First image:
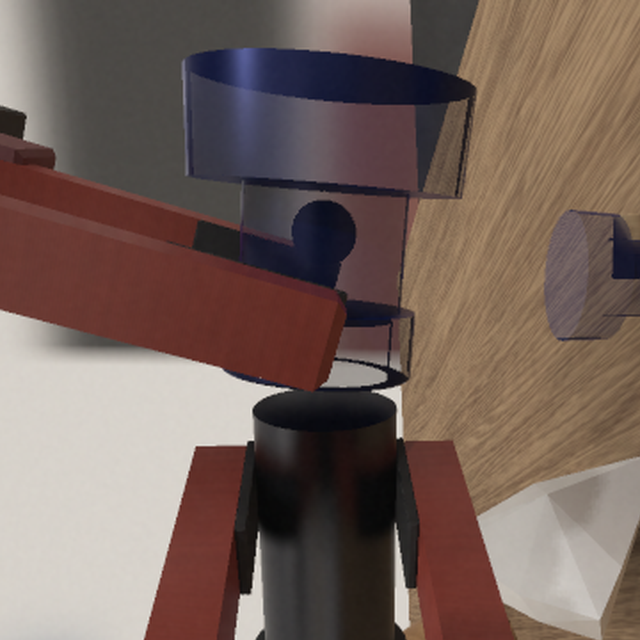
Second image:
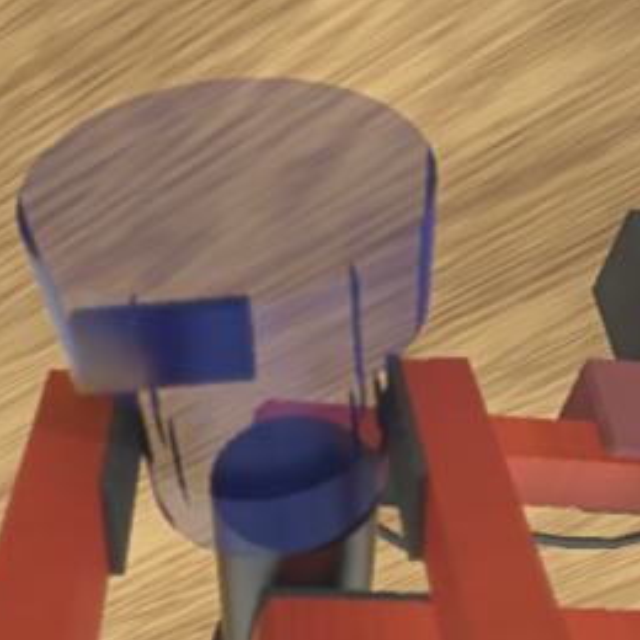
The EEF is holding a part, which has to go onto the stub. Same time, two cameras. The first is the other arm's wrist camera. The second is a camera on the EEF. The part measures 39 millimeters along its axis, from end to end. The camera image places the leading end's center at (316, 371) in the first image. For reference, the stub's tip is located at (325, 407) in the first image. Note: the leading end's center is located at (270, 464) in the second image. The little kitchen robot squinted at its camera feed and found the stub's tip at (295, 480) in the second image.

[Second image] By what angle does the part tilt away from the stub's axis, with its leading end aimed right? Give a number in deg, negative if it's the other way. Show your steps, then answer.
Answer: Leading end at (270, 464)
30 mm back along its center line: (239, 253)
If it were straight, that would be at (265, 267)
The difference has a component of 25.7 px left
At about 10.5 px/mm, that's 25.7 / 10.5 = 2.4 mm
Its back end leans asin(2.4 / 30) = 5° that way, so its leading end points right
So: 5

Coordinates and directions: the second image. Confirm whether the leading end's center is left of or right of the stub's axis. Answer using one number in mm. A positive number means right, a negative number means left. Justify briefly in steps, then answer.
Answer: Leading end at (270, 464), stub at (295, 480)
Gap along the axis ≈ 4.4 mm
Pushed straight on, it lands at (270, 488)
Its miss has a component of 25.4 px left
Scale that way ≈ 8.51 px/mm
Offset = 25.4 / 8.51 = 3.0 mm
So: -3.0

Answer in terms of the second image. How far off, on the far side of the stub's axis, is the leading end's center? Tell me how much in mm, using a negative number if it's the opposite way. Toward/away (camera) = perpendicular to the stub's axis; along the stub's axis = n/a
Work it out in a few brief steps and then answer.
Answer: The second image: leading end at (270, 464), stub at (295, 480)
The first image: leading end at (316, 371), stub at (325, 407)
Let g be the gap along the axis, d the offset away from the second image's camera, and s the offset to the right in the second image
s ≈ -3.0 mm
In the second image it looks 1.7 mm out along the axis: 0.61 g + 0.79 d + 0.01 s = 1.7
In the first image it looks 5.2 mm out along the axis: 0.95 g - 0.01 d - 0.31 s = 5.2
Solving: g = 4.5 mm, d = -1.3 mm
So: -1.3

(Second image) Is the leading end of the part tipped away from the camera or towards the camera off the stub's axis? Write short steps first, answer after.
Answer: If it were straight, the part would be seen about 38° from end-on
It's seen about 43° from end-on
Its back end leans 43 - 38 = 5° away from the camera, so its leading end points towards the camera
So: Towards

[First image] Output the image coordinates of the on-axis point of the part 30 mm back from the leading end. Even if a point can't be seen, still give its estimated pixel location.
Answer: (328, 151)

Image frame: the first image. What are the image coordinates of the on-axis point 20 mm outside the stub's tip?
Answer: (322, 265)

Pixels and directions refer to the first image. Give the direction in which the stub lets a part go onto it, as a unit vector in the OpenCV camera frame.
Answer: [-0.01, 0.94, 0.33]

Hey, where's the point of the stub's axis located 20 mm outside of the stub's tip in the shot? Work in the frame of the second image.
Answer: (296, 363)

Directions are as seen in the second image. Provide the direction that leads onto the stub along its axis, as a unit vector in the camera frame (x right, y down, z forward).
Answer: [-0.05, 0.70, 0.71]

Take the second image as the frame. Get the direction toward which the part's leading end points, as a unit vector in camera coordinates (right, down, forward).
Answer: [0.04, 0.75, 0.66]

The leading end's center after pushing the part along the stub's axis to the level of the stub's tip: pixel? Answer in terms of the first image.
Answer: (317, 401)
